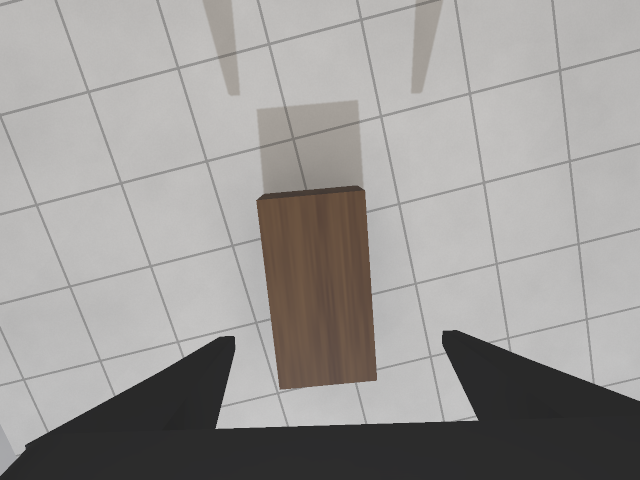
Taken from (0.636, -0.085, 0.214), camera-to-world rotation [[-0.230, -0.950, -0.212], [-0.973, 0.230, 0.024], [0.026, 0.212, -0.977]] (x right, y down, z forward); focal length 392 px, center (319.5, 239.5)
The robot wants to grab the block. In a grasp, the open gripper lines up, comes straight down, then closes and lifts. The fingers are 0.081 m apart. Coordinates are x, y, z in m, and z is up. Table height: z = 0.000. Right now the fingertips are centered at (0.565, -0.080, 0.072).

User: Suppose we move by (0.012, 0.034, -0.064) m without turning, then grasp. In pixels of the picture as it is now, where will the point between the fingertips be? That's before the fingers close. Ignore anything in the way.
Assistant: (264, 280)

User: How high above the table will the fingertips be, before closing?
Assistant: 0.008 m

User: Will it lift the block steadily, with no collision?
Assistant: No.

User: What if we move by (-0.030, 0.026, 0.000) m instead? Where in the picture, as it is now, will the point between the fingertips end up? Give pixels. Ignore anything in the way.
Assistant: (294, 420)

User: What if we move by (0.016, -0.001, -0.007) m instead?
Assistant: (332, 296)

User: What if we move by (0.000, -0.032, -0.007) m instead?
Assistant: (415, 312)

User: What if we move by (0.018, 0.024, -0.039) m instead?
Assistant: (276, 278)

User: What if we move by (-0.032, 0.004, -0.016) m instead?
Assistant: (343, 389)

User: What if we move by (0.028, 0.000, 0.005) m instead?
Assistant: (323, 276)

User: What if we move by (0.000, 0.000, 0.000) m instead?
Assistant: (339, 340)
